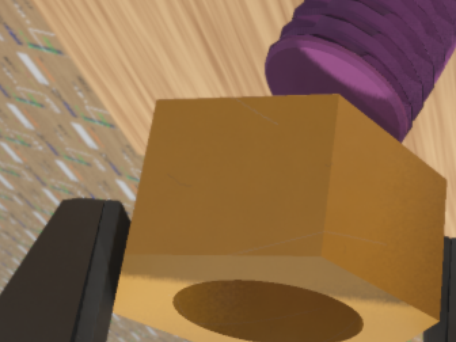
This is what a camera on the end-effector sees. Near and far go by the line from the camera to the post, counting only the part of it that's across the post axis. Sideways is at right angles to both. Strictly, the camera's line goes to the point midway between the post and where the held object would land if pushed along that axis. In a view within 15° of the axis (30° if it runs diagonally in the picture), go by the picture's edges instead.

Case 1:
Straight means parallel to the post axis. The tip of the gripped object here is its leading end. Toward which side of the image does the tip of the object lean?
Left
